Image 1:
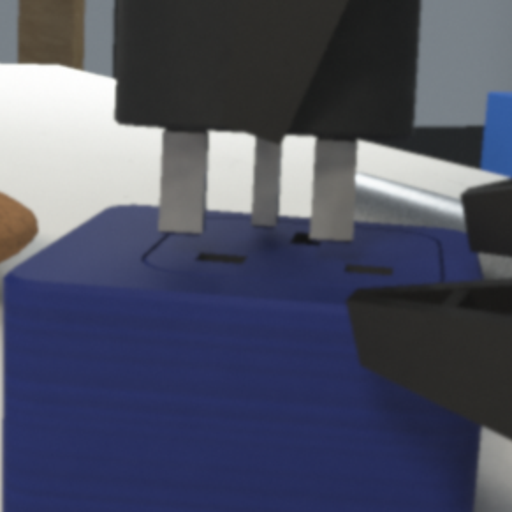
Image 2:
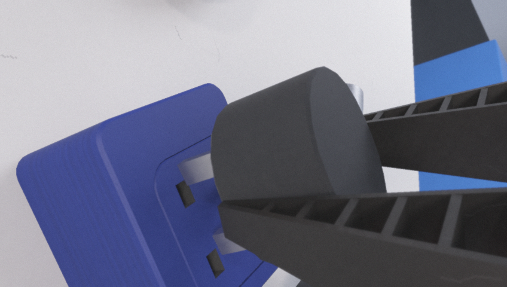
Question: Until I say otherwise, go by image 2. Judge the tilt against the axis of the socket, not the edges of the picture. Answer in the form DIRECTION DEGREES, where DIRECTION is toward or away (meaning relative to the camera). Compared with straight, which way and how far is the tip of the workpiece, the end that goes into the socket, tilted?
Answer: toward 6
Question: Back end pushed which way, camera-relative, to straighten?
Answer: Toward the camera.
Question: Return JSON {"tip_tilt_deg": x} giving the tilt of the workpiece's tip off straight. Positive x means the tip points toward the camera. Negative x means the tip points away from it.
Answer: {"tip_tilt_deg": 6}
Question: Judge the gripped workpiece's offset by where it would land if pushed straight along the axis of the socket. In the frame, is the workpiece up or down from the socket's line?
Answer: It's up from the line in the frame.
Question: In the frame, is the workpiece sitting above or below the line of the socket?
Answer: Above
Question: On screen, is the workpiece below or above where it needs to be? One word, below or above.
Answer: above
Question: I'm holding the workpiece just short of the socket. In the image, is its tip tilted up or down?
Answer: Down
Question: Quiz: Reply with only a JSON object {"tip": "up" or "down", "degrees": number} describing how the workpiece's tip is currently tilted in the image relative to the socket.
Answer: {"tip": "down", "degrees": 3}
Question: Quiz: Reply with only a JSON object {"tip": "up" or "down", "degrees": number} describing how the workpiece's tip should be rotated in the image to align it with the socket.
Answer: {"tip": "up", "degrees": 3}
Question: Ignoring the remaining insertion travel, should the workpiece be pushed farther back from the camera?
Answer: Yes.
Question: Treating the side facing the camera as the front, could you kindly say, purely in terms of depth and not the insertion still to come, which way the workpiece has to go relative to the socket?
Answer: Toward the back
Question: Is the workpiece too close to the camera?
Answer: Yes.
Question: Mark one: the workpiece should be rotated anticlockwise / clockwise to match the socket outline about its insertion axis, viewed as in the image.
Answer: clockwise
